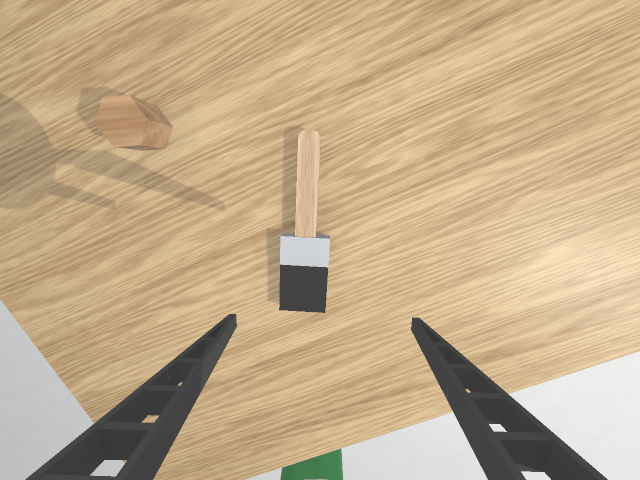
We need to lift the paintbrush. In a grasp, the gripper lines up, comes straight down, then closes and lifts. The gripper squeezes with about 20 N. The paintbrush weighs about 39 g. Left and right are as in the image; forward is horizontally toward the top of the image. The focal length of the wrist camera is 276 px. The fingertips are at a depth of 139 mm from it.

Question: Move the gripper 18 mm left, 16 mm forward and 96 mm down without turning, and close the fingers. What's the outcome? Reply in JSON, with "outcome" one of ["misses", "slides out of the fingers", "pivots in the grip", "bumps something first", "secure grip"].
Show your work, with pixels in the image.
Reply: Open fingertips: [249, 242] and [355, 244]
Their height above the table: 24 mm
Way in: clear.
Between the pads: nothing. They close 11 mm short of it.
Answer: {"outcome": "misses"}

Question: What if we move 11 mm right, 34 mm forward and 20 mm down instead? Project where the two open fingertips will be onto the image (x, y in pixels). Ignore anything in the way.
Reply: [262, 246] and [425, 248]

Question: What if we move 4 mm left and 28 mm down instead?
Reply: [244, 296] and [391, 299]

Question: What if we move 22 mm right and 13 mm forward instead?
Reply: [279, 295] and [459, 299]

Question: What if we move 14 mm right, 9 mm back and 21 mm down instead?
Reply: [272, 315] and [424, 318]

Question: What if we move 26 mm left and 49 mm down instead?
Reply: [221, 282] and [351, 284]

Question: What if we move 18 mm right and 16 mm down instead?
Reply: [277, 305] and [435, 308]

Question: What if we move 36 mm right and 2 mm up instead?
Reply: [307, 322] and [486, 326]

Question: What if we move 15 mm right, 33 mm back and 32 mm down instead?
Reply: [278, 341] and [416, 344]
